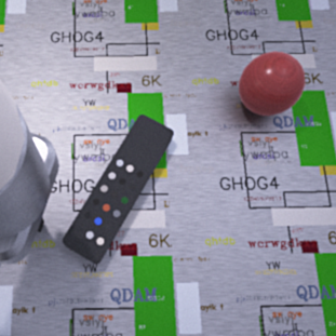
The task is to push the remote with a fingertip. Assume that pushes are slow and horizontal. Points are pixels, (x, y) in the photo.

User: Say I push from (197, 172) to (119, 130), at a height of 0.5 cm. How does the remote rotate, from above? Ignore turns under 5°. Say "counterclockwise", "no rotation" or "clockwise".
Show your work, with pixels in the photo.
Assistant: In the photo, it goes mostly left.
The center of mass is at (120, 187).
The push's line passes above the center of mass.
Pushing left, above the center of mass, turns it counterclockwise.
Answer: counterclockwise
